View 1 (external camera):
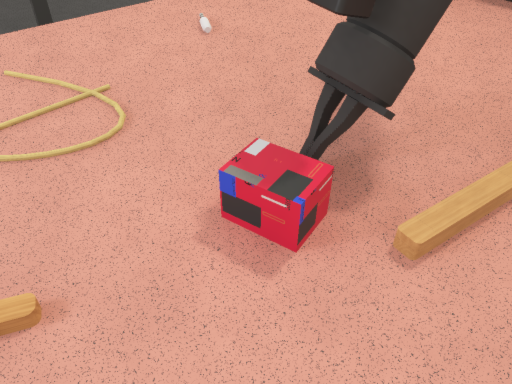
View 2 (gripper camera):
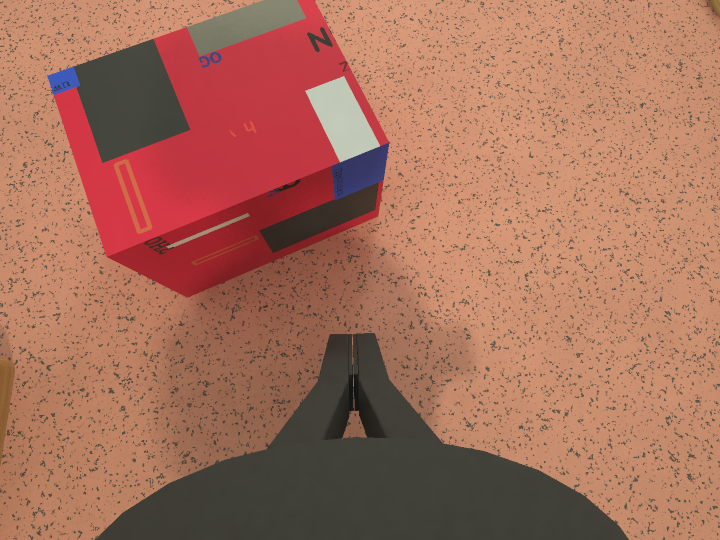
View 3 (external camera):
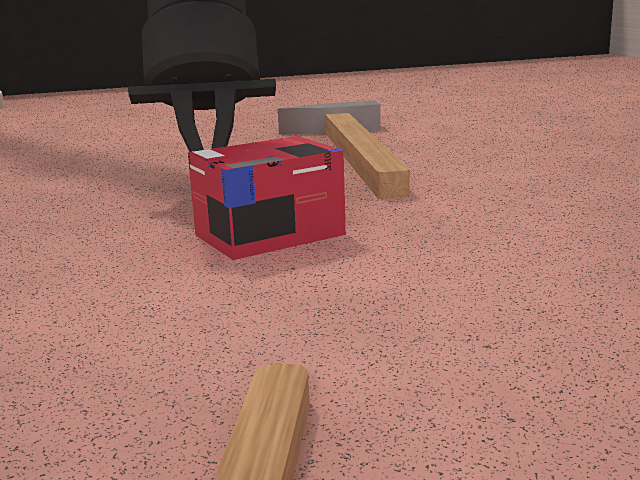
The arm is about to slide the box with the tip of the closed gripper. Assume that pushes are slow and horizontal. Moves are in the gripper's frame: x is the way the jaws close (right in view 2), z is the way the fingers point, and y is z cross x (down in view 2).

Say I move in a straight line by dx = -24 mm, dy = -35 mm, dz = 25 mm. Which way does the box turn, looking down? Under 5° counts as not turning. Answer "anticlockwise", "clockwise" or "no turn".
no turn

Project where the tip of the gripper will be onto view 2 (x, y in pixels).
[273, 213]

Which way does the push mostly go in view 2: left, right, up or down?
up

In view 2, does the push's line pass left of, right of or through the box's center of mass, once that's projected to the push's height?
Through it

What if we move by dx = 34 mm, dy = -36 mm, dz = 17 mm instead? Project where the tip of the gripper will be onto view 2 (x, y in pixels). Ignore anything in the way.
[462, 212]

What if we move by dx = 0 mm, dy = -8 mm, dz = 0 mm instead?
[350, 327]

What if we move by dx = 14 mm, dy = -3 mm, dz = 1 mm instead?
[402, 338]

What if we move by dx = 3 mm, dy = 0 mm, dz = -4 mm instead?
[363, 357]

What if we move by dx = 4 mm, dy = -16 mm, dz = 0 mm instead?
[366, 301]

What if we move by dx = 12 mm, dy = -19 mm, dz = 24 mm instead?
[386, 261]
